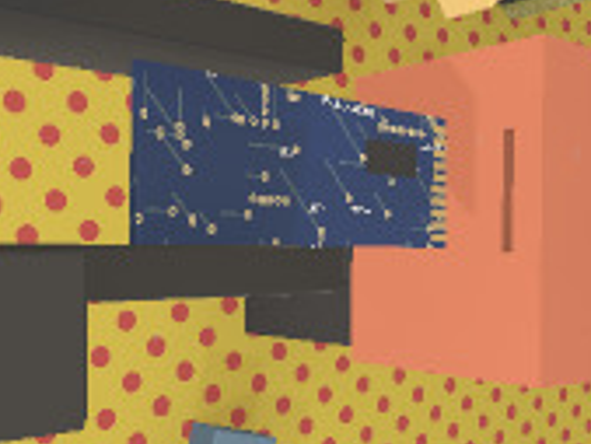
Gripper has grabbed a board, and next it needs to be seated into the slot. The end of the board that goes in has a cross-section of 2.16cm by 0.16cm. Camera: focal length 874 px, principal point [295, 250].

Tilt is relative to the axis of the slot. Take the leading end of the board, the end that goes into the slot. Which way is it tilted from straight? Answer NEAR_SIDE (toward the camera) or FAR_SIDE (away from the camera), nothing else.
FAR_SIDE
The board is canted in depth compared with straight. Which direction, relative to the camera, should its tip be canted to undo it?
Toward the camera
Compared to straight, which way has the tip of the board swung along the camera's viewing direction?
Away from the camera
